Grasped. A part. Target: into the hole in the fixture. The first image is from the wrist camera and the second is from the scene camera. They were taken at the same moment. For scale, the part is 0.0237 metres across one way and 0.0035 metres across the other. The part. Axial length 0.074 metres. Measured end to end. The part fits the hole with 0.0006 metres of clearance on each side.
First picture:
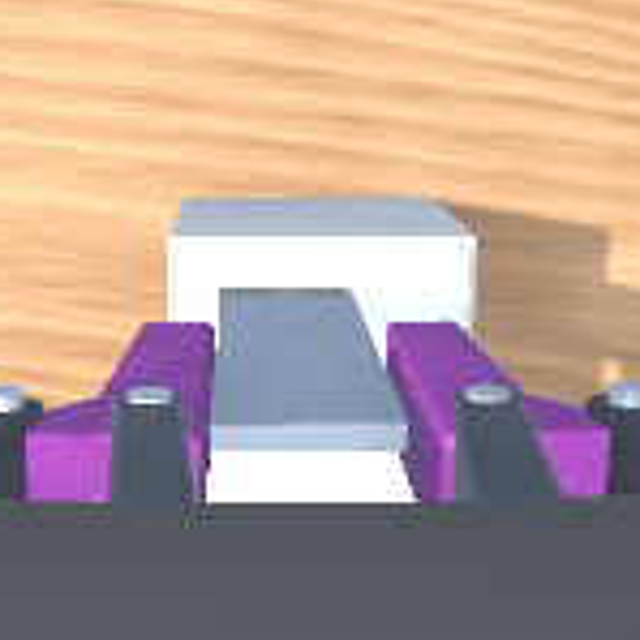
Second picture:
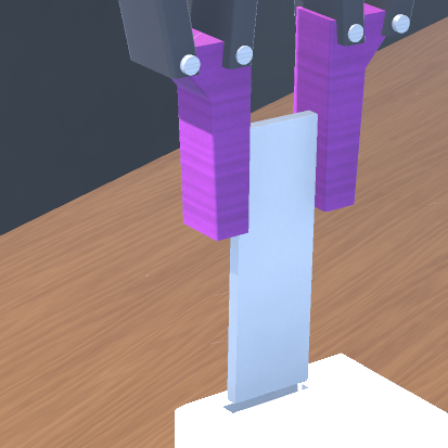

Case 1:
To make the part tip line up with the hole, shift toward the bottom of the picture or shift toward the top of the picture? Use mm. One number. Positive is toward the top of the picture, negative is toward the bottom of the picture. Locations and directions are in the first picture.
1
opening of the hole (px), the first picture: (285, 299)
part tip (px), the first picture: (287, 304)
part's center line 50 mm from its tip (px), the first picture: (300, 382)
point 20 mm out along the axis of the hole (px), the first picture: (289, 325)
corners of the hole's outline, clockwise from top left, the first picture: (216, 286), (355, 286), (354, 311), (216, 311)
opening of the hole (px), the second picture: (265, 397)
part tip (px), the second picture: (267, 390)
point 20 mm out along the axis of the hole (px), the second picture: (267, 327)
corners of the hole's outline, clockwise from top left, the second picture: (221, 406), (297, 381), (308, 387), (232, 413)
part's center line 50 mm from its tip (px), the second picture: (273, 211)
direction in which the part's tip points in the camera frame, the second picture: [-0.06, 0.92, 0.39]
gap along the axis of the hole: 2 mm
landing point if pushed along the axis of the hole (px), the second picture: (267, 397)
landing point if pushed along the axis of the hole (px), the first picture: (286, 302)
